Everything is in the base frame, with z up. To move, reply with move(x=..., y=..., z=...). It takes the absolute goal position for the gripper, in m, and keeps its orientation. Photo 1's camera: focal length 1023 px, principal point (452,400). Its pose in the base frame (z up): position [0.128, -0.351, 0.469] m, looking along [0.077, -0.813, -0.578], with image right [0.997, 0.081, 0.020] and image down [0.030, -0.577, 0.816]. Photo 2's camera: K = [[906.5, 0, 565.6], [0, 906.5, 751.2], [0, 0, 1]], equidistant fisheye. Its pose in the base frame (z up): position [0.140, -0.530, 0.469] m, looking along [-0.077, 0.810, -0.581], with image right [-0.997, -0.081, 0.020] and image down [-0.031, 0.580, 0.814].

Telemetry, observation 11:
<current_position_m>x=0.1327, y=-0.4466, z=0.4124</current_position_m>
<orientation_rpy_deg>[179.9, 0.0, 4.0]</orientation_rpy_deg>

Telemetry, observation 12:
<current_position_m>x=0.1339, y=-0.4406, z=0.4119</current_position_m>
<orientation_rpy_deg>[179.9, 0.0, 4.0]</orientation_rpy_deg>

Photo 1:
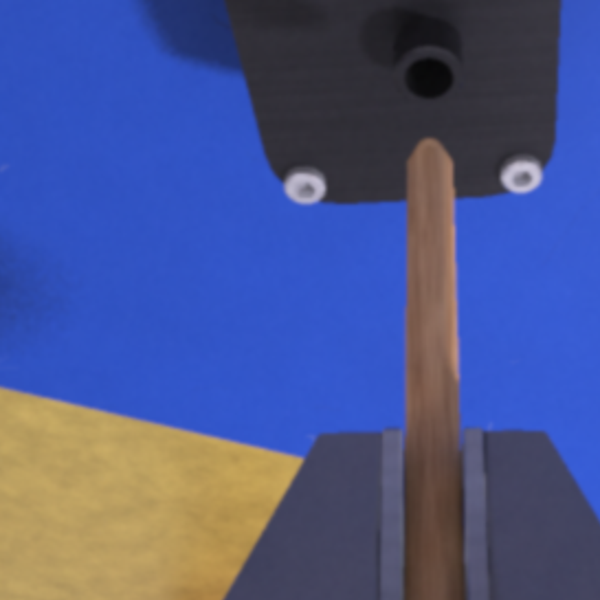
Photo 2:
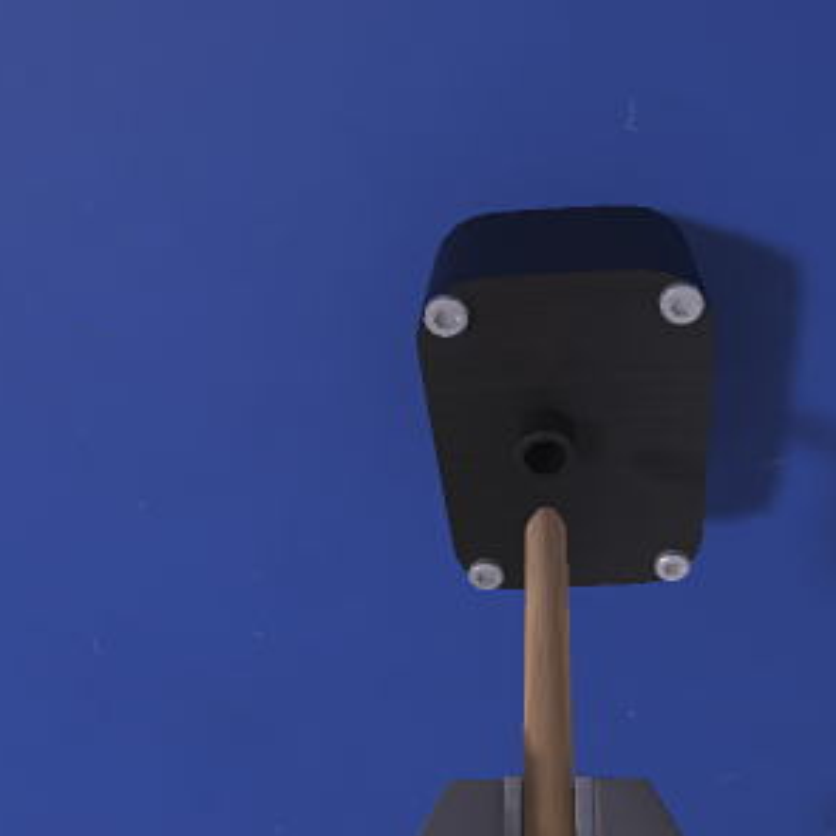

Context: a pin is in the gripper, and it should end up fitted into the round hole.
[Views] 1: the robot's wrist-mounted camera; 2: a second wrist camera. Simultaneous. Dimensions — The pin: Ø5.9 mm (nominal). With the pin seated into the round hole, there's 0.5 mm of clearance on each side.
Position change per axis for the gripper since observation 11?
x=0.0012, y=0.0060, z=-0.0005
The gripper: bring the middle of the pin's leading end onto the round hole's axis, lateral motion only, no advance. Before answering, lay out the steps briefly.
Now at x=0.1339, y=-0.4406, z=0.4119
Move by x=0.0000, y=-0.0001, z=0.0000
x: 0.1339 + 0.0000 = 0.1339
y: -0.4406 - 0.0001 = -0.4407
z: 0.4119 + 0.0000 = 0.4119
Answer: move(x=0.1339, y=-0.4407, z=0.4119)
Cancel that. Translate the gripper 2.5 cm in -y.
move(x=0.1339, y=-0.4656, z=0.4119)
